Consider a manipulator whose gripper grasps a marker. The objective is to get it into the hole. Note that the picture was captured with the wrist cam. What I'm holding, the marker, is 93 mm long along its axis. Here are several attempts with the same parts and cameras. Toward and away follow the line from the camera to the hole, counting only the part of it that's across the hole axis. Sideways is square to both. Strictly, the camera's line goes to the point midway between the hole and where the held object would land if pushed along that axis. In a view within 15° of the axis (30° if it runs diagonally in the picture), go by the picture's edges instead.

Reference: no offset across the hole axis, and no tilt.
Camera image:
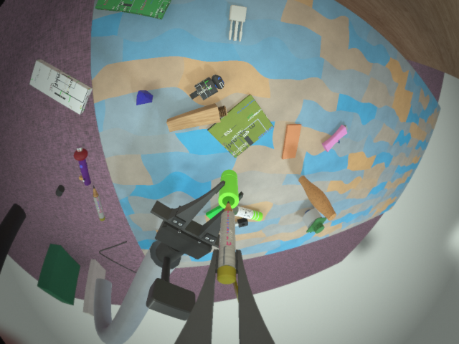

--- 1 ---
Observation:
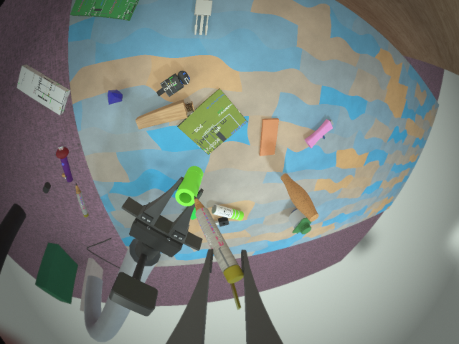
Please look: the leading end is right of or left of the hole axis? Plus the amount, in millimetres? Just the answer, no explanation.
right, 8.2 mm
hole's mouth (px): [185, 197]

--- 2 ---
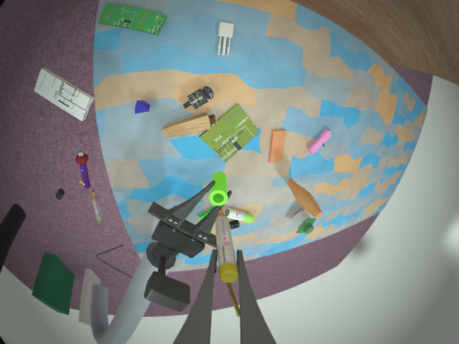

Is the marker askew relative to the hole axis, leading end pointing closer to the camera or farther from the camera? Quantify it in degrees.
farther, 5 deg

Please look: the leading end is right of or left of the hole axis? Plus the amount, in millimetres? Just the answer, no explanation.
right, 2.8 mm
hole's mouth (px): [218, 198]

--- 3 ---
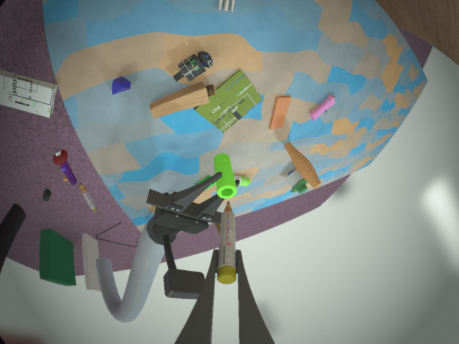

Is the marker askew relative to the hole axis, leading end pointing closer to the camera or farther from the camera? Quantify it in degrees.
farther, 18 deg

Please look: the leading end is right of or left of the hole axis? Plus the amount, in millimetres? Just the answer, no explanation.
left, 0.3 mm
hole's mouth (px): [227, 192]

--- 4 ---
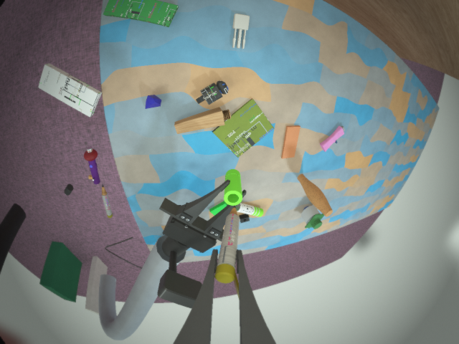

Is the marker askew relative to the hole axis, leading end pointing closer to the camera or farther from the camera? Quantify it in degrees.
farther, 6 deg

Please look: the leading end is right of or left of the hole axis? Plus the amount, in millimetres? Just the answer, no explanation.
right, 1.5 mm
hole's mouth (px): [233, 198]

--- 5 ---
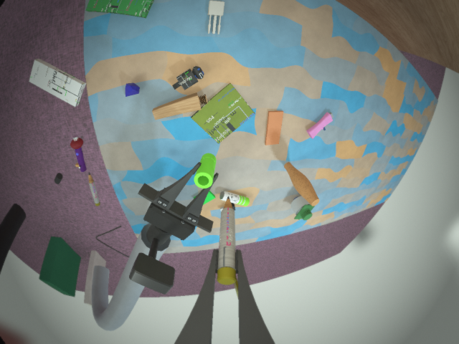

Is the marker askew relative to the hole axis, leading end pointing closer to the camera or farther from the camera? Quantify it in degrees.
closer, 2 deg

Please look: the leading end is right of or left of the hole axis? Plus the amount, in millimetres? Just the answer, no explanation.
right, 29.6 mm
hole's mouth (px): [203, 180]

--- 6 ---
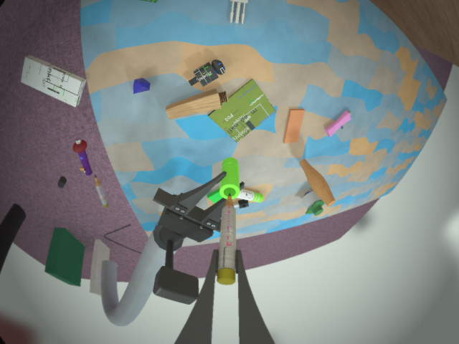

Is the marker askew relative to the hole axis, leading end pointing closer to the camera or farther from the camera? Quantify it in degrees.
0 deg

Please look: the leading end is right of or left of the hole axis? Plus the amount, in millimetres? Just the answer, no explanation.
right, 0.1 mm
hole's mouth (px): [229, 192]

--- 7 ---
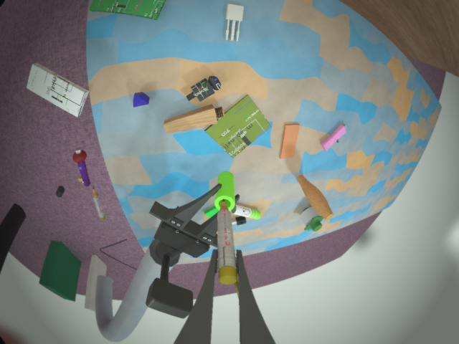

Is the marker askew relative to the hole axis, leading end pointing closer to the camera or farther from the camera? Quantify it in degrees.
0 deg

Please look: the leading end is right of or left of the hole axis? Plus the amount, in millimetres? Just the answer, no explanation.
left, 1.4 mm
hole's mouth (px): [224, 204]
